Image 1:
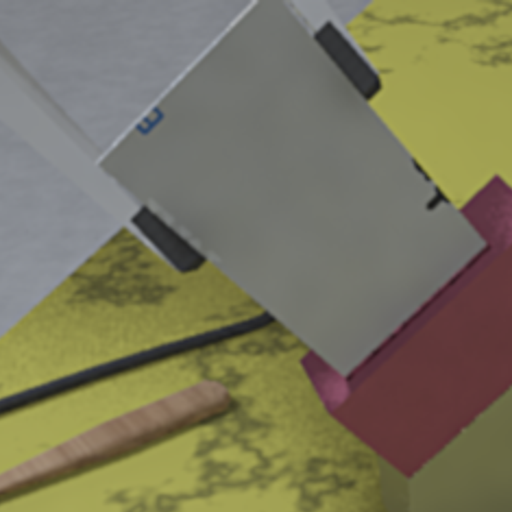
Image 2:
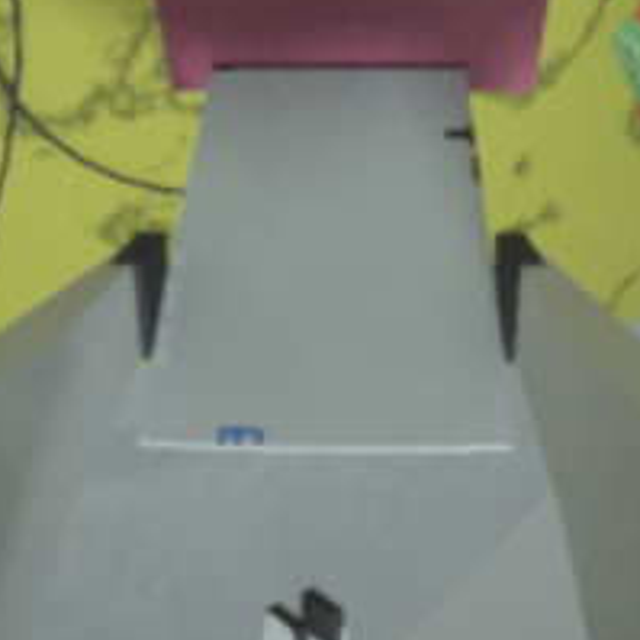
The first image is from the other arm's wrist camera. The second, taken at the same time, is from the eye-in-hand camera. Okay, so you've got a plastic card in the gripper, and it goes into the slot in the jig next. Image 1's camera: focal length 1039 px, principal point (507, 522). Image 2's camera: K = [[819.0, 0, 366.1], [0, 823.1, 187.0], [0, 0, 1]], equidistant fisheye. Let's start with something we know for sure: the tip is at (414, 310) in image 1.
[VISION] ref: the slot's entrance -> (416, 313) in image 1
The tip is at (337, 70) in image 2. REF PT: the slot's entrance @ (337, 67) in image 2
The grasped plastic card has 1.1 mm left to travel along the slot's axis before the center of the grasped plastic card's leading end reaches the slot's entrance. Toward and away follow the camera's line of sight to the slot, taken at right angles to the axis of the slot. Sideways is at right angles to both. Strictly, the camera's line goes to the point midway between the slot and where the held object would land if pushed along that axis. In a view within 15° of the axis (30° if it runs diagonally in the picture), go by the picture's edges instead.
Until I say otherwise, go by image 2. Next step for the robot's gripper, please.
It's lined up and straight, so push it straight in.
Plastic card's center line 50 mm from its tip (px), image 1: (293, 188)
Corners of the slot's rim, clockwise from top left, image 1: (345, 377), (487, 244), (490, 247), (347, 380)
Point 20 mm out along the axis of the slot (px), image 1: (372, 268)
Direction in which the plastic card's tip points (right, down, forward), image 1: [0.53, 0.45, 0.72]
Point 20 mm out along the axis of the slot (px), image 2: (335, 130)
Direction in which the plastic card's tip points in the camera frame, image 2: [0.00, -0.72, 0.70]
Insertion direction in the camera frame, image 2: [0.00, -0.72, 0.70]
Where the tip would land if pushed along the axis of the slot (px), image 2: (337, 67)
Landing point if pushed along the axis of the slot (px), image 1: (416, 313)
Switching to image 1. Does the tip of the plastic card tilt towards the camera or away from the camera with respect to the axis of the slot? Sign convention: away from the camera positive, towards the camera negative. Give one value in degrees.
0
